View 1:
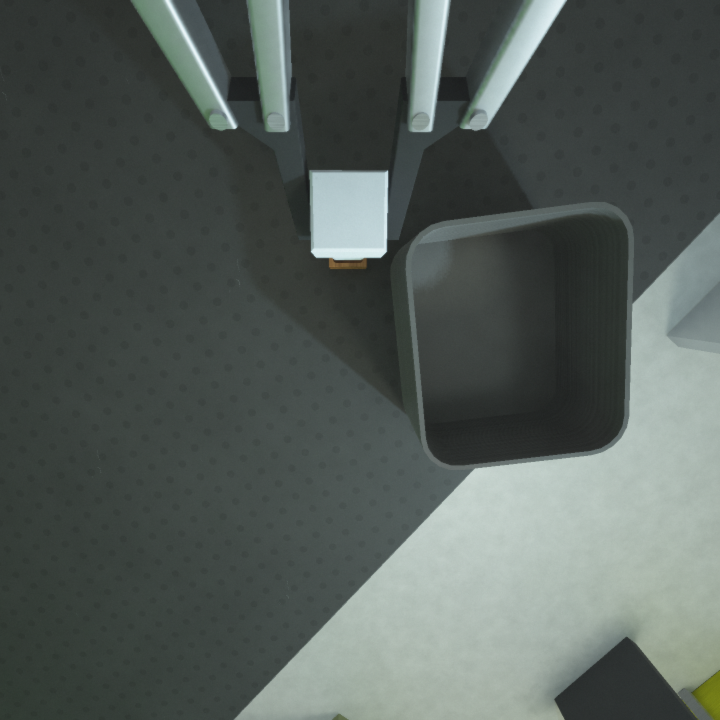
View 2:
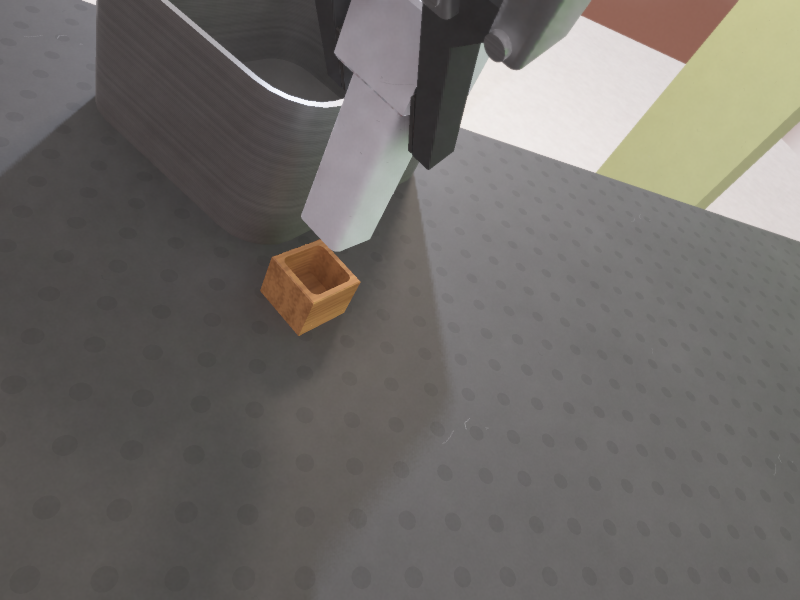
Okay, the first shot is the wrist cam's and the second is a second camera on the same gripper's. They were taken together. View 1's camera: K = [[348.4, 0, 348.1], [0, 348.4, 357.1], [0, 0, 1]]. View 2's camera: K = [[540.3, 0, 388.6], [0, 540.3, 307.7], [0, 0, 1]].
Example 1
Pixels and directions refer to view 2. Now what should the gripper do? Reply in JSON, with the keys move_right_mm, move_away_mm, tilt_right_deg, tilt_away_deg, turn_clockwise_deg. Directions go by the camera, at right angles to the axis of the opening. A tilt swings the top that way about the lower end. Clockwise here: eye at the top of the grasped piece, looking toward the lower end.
{"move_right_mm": 0.0, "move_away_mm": -0.1, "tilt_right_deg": 0, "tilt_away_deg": 0, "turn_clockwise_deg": 0}
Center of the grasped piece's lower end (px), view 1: [348, 242]
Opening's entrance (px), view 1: [347, 247]
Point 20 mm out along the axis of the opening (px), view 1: [347, 242]
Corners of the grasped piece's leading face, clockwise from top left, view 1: [330, 224], [365, 224], [364, 259], [331, 259]
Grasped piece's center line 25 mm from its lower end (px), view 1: [348, 234]
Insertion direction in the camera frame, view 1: [0.00, -0.19, 0.98]
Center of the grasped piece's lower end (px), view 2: [336, 226]
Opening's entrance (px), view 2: [317, 269]
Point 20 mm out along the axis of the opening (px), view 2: [336, 227]
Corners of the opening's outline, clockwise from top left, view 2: [281, 258], [320, 243], [352, 278], [314, 296]
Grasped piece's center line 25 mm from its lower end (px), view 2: [364, 162]
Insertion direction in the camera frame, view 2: [-0.39, 0.61, 0.69]
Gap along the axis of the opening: 20 mm
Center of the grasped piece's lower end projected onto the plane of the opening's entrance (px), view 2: [317, 268]
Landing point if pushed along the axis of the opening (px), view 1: [348, 247]
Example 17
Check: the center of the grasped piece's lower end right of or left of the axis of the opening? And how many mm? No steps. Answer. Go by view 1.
0 mm
